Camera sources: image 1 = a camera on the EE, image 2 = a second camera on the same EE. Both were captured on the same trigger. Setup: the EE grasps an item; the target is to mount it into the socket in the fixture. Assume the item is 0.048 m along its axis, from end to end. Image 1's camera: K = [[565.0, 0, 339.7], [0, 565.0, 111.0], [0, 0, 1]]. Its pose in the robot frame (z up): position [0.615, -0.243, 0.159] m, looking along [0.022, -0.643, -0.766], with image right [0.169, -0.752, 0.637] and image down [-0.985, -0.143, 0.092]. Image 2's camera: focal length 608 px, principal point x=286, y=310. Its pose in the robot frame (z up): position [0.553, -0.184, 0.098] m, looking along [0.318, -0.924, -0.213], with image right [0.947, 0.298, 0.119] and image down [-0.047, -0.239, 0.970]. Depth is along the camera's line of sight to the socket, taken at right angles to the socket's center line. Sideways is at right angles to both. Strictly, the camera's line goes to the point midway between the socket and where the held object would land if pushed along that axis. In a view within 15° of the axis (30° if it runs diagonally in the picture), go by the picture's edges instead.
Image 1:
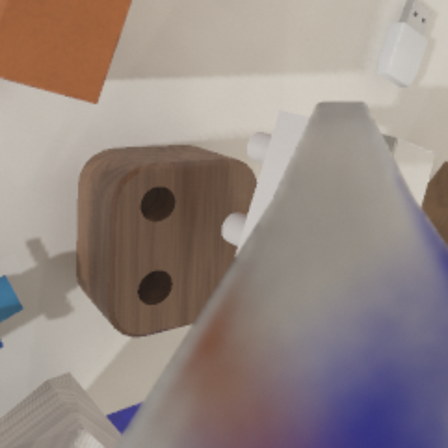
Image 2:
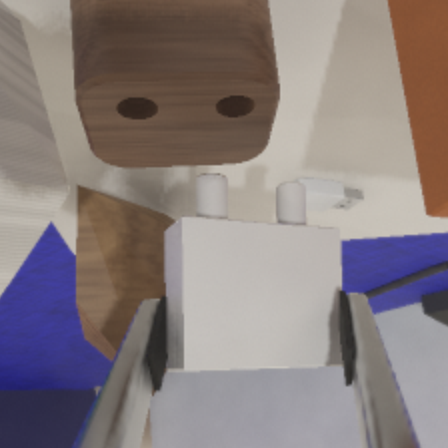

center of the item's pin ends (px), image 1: x=245, y=185
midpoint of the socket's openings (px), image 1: x=156, y=246
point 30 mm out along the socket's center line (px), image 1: x=211, y=284
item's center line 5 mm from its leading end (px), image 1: x=257, y=190
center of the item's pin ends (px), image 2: x=252, y=181
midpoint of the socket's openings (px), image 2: x=187, y=107
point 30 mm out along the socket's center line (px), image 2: x=199, y=234
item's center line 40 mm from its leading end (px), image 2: x=256, y=337
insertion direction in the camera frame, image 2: [-0.12, -0.97, 0.21]
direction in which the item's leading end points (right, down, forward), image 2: [-0.03, -1.00, 0.08]
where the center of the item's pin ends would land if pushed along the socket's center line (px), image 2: x=248, y=147
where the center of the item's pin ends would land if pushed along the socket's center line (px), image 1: x=227, y=179
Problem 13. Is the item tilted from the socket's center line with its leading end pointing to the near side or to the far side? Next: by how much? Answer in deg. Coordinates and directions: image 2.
near side, 8°
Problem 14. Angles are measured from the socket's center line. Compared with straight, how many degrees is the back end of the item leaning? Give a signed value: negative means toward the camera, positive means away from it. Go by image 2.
+8°
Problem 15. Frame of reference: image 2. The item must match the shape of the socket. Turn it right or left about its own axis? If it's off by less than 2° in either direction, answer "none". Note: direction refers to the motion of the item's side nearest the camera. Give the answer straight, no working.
left
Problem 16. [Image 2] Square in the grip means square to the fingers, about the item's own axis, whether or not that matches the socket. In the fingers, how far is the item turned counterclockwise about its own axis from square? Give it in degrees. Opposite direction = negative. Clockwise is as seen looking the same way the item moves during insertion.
-26
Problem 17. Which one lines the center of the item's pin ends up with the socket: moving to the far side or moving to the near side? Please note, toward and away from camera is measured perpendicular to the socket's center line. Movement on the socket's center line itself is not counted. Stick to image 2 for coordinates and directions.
near side
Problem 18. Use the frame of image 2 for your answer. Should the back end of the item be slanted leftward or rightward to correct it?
It should be slanted rightward.
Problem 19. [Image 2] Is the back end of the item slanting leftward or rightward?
It slants leftward.
